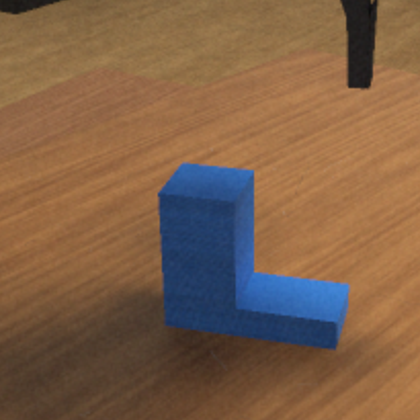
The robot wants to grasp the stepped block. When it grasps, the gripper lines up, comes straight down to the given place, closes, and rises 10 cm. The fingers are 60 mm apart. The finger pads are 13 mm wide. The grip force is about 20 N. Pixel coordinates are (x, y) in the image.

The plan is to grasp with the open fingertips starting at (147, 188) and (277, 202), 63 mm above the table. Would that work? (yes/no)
yes
